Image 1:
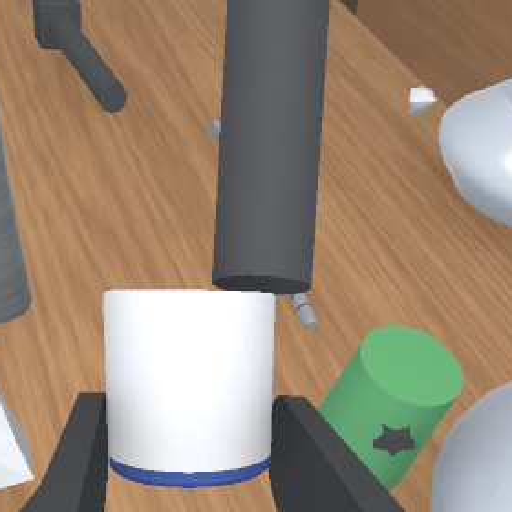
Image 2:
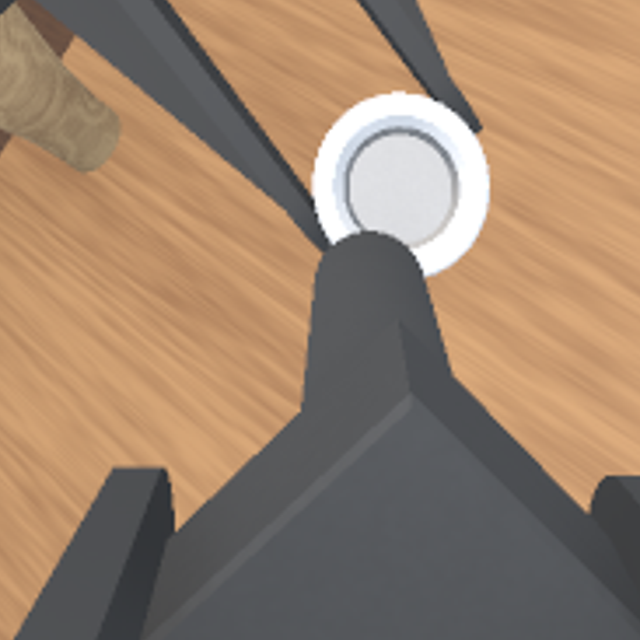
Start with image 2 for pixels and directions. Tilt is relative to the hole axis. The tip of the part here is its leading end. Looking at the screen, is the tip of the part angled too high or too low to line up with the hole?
Too high
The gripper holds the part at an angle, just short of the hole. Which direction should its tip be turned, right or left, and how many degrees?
Right, 2 degrees
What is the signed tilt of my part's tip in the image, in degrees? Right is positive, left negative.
-2°
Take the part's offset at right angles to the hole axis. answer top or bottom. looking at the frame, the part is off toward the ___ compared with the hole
bottom
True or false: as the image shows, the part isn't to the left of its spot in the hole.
False
